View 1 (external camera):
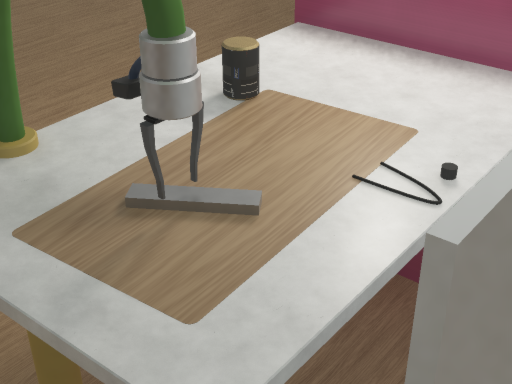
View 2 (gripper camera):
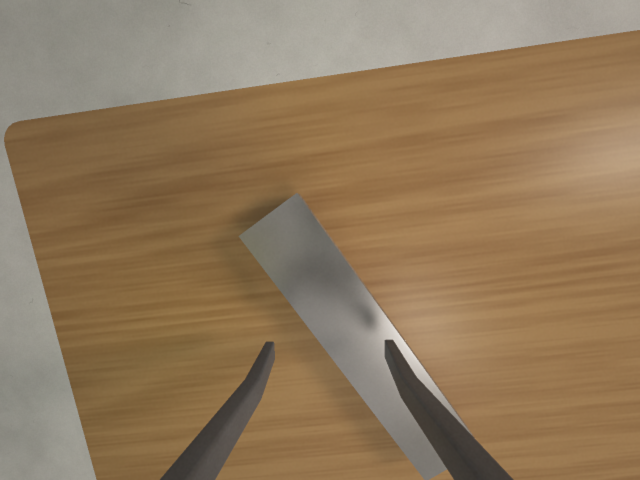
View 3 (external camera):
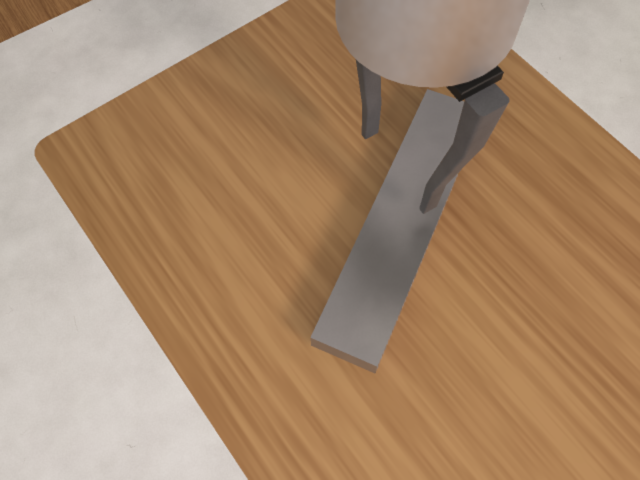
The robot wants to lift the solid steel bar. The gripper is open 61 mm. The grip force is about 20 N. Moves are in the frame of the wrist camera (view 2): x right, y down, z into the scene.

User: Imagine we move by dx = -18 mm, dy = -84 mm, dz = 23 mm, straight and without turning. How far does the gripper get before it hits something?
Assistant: About 43 mm
